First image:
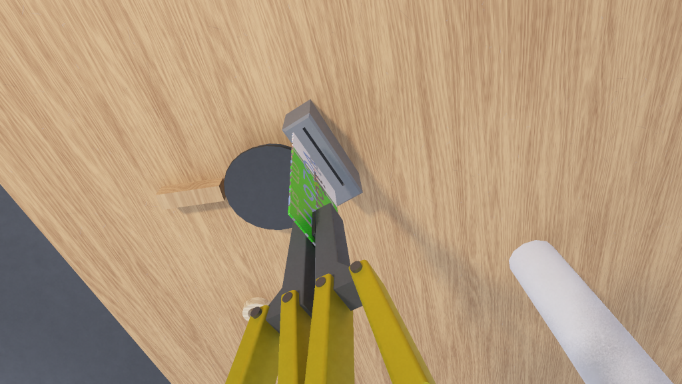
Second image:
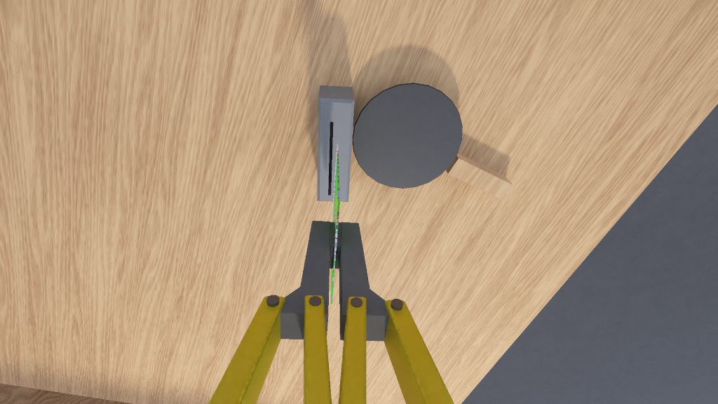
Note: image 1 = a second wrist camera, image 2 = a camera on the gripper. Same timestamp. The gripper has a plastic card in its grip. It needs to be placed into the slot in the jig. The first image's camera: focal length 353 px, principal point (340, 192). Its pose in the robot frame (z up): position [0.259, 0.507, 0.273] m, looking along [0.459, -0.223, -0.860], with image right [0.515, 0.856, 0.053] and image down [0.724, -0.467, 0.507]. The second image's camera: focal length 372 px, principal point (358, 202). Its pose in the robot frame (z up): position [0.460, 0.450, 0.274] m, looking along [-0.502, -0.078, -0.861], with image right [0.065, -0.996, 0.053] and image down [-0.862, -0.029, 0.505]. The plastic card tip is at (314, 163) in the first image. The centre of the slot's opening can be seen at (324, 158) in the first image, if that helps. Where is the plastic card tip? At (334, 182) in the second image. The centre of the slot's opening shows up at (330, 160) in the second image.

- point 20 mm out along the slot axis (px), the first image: (324, 170)
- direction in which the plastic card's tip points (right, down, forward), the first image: [-0.09, -0.56, 0.82]
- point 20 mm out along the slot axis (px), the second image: (330, 173)
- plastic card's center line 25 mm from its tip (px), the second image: (334, 199)
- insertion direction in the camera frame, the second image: [-0.05, -0.51, 0.86]
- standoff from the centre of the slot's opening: 0.0187 m
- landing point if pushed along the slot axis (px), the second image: (335, 170)
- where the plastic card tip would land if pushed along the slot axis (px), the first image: (315, 152)

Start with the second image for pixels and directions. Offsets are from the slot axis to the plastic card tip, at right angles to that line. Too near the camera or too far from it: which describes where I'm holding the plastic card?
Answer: Too far from it.

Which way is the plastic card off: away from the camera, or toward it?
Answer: away

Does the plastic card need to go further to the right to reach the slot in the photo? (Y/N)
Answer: N

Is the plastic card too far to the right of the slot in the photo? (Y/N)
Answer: Y

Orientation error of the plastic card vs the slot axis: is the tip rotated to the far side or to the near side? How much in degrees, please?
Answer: 4° to the far side

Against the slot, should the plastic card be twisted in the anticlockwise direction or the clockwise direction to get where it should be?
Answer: anticlockwise

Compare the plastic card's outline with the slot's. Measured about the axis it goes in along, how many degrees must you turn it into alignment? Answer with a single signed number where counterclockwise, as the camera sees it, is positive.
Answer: +2 degrees
